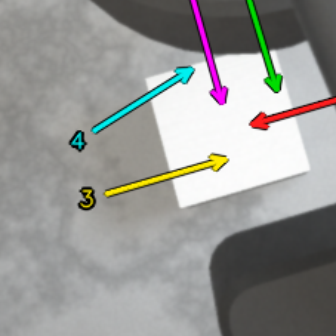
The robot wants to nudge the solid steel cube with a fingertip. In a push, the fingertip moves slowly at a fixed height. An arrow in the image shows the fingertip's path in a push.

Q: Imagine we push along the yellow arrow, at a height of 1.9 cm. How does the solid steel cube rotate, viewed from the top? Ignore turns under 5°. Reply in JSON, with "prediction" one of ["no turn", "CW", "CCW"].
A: {"prediction": "CCW"}
